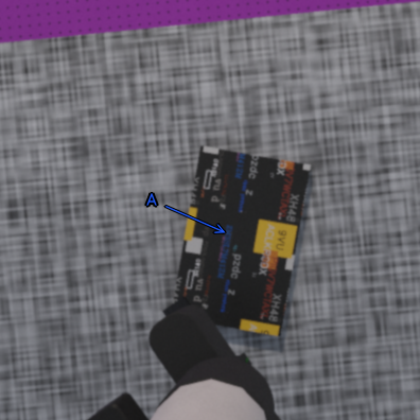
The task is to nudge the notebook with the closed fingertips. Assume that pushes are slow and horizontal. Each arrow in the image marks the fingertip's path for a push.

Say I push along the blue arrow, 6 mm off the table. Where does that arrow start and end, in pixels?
From (165, 206) to (223, 232)

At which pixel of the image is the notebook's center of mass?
(241, 241)

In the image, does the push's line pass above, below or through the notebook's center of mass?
Through it

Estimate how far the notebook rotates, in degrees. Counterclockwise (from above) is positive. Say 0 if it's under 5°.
0
